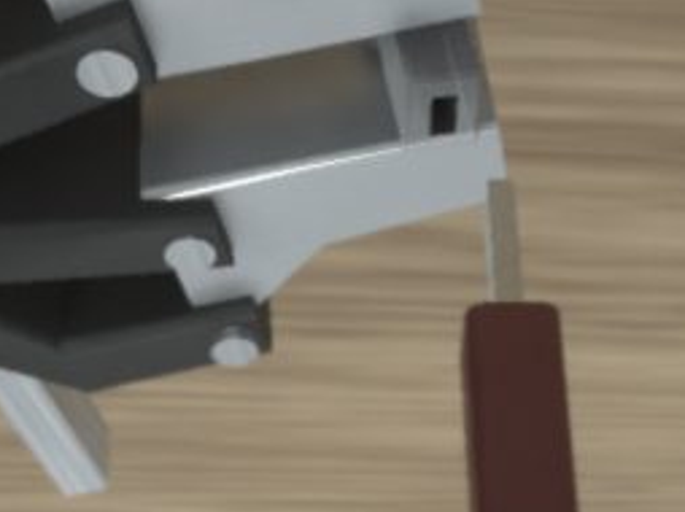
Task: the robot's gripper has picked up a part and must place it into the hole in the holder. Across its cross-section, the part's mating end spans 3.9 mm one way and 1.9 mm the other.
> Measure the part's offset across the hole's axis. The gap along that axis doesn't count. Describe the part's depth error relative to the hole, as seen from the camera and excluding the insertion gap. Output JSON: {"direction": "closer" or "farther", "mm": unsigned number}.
{"direction": "closer", "mm": 2.0}
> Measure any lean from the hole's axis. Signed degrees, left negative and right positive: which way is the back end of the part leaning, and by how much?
-9°
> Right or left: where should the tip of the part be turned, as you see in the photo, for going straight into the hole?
left
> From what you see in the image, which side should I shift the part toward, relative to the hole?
The left
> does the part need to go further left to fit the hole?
yes
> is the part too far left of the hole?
no
